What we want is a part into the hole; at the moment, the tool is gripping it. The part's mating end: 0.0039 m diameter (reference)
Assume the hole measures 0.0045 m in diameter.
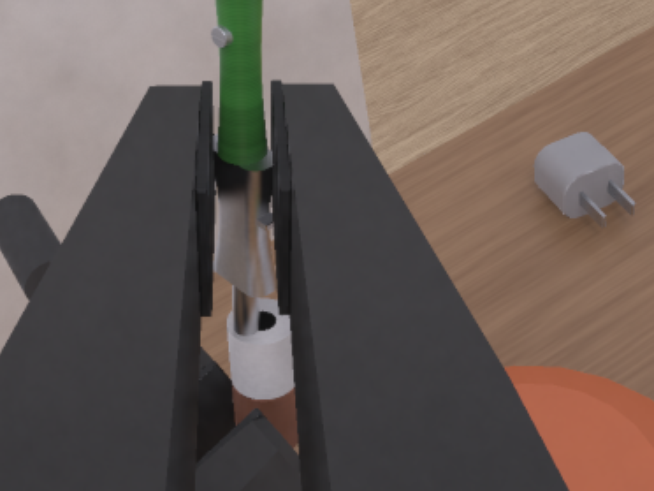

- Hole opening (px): [261, 320]
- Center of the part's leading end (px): [246, 327]
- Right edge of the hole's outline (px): [276, 319]
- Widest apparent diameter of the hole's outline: 30 px
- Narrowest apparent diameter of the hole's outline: 20 px
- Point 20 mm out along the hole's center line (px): [254, 209]
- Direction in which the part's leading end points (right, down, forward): [0.01, 0.82, 0.57]
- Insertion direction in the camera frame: [0.05, 0.84, 0.54]
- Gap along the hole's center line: 0.6 mm
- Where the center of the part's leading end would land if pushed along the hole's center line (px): [246, 330]
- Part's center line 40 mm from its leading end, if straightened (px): [228, 83]
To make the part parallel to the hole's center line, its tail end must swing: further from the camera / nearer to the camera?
Further
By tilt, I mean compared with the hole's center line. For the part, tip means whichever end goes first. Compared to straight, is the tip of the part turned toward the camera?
No
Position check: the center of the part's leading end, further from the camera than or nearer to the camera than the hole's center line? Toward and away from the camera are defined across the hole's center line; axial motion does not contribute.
Nearer
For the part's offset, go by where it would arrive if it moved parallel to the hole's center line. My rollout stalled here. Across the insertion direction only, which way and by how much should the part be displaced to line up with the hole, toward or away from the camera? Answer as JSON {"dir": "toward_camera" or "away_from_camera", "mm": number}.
{"dir": "away_from_camera", "mm": 1.9}
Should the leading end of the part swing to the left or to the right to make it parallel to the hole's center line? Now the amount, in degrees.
Right, 2°
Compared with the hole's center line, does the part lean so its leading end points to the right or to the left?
Left
